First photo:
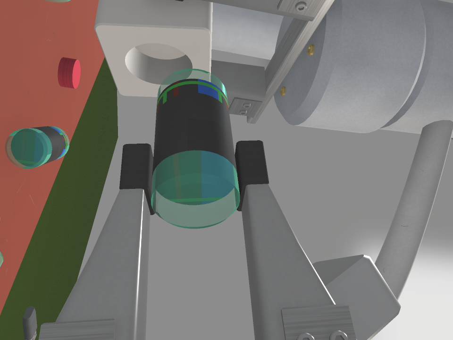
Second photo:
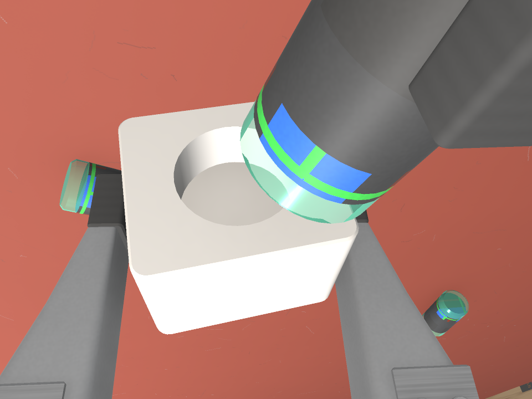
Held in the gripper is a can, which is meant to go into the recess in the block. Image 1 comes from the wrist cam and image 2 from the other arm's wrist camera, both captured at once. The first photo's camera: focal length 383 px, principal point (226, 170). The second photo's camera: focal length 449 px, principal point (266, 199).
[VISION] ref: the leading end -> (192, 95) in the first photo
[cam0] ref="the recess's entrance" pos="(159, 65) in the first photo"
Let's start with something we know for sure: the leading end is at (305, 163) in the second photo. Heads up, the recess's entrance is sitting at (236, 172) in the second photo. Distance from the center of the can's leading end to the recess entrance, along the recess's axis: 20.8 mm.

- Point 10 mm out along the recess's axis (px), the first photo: (157, 84)
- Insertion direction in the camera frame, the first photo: [0.01, -0.93, 0.37]
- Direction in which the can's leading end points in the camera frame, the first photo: [-0.08, -0.75, 0.66]
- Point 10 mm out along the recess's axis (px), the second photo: (236, 145)
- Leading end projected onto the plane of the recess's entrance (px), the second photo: (293, 221)
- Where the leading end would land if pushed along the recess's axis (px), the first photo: (194, 52)

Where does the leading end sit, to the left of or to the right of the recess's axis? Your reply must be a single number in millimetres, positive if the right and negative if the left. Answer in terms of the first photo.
14.6

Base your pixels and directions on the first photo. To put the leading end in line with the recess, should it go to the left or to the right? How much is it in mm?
14.6 mm left

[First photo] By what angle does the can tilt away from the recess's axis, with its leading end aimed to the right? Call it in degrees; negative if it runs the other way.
-2

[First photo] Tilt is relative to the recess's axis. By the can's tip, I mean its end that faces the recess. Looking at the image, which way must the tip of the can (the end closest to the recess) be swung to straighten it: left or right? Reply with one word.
right

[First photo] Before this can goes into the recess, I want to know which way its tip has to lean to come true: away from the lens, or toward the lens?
Toward the lens

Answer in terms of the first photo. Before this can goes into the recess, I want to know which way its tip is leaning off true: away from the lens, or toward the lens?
Away from the lens

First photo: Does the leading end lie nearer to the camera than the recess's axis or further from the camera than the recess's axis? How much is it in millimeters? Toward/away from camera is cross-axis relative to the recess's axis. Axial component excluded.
11.5 mm nearer

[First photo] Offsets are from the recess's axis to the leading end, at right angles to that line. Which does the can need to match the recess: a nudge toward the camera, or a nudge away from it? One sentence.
It needs a nudge away from the camera.

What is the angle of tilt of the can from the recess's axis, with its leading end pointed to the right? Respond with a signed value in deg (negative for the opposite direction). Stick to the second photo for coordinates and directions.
-20

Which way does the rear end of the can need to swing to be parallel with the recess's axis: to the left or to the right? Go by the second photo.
Left

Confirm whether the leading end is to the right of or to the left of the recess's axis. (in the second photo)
Right

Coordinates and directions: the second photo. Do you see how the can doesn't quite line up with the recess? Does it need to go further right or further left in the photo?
It needs to go further left.
